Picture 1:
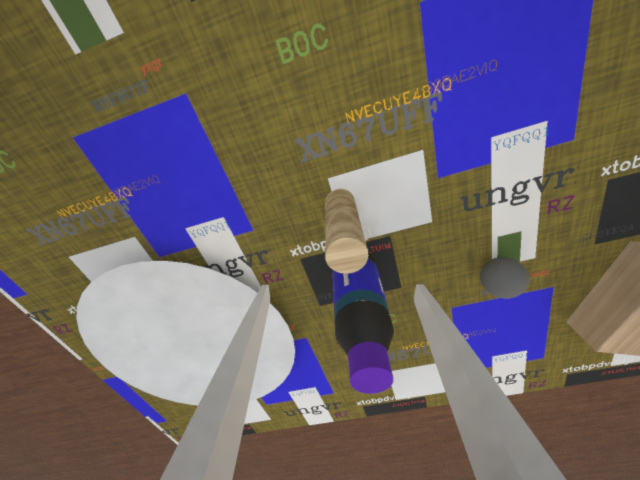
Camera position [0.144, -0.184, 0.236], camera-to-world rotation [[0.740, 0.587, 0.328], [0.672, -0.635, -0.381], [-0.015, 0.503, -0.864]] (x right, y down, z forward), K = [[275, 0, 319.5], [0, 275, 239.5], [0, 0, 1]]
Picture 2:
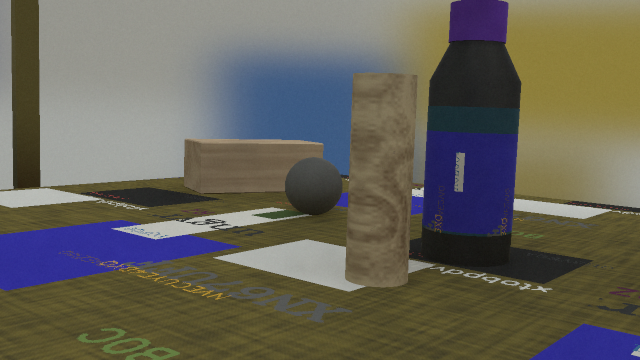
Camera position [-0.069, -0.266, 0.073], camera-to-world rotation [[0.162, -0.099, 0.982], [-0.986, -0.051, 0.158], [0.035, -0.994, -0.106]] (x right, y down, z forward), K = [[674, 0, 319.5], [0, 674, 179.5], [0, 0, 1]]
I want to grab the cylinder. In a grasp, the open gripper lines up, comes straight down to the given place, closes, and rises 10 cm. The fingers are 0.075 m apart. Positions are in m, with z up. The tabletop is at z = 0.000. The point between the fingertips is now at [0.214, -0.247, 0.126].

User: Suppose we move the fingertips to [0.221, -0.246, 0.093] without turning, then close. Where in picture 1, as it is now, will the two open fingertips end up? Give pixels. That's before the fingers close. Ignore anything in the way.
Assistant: [287, 261] and [407, 260]

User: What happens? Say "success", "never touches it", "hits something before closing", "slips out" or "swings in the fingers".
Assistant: never touches it

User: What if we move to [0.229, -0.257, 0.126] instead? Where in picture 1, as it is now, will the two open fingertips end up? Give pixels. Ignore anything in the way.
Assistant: [280, 315] and [417, 315]

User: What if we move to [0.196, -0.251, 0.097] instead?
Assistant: [249, 245] and [376, 244]
